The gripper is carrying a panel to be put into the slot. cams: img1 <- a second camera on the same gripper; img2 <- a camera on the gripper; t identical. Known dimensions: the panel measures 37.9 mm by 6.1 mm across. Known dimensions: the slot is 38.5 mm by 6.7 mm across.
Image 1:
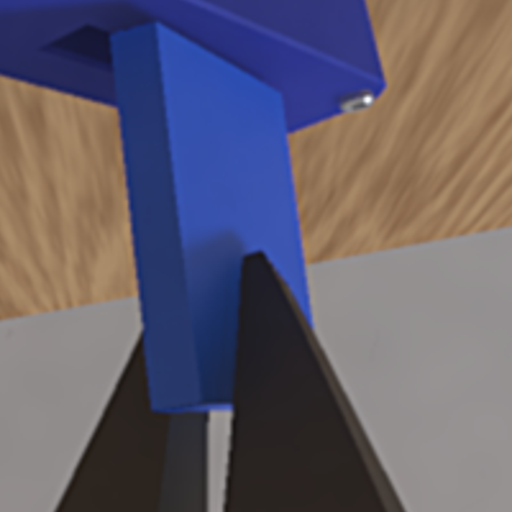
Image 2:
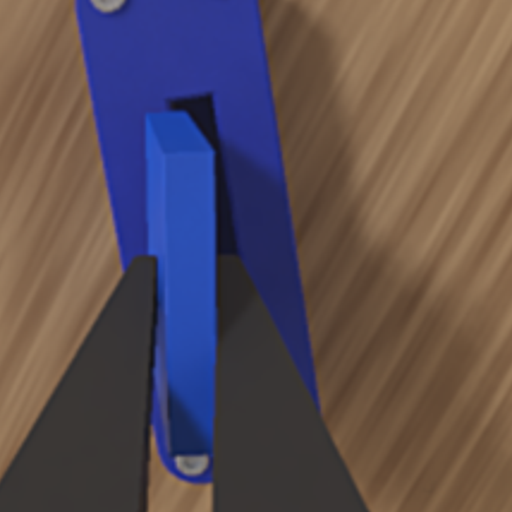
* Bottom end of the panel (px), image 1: (203, 65)
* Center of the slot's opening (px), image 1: (160, 69)
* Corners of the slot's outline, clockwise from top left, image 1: (44, 48), (86, 27), (259, 88), (220, 104)
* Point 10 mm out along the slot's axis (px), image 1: (173, 140)
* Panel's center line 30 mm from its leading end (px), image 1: (232, 297)
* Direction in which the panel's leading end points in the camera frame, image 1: [-0.13, -0.97, 0.18]
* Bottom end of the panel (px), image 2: (167, 234)
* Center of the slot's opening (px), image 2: (211, 219)
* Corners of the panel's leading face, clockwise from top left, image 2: (145, 112), (185, 111), (188, 350), (150, 351)
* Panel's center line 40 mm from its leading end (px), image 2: (188, 302)
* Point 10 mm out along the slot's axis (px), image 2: (211, 234)
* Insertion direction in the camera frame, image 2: [-0.04, -0.22, 0.97]
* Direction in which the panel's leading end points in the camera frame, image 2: [-0.13, -0.20, 0.97]
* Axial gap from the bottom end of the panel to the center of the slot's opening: 2.2 mm
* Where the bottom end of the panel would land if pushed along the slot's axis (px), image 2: (167, 230)
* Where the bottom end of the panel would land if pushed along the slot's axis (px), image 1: (200, 49)

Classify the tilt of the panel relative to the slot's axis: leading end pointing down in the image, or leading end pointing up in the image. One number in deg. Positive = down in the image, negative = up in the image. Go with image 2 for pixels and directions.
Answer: 1

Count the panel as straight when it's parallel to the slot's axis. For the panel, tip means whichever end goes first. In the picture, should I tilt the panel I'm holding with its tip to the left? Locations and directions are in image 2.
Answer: No

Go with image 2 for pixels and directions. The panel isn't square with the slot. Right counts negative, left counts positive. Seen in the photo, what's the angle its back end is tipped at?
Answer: -5°

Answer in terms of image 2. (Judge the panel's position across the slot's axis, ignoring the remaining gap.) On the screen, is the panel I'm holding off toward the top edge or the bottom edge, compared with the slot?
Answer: bottom

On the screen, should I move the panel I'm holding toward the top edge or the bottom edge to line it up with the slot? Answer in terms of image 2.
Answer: top

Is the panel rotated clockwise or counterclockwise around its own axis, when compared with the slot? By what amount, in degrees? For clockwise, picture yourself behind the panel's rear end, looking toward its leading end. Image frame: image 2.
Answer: Clockwise, 9 deg

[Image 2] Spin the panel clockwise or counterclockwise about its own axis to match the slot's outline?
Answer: Counterclockwise

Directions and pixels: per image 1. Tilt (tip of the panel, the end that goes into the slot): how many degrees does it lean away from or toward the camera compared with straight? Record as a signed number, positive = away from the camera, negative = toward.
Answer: -3°
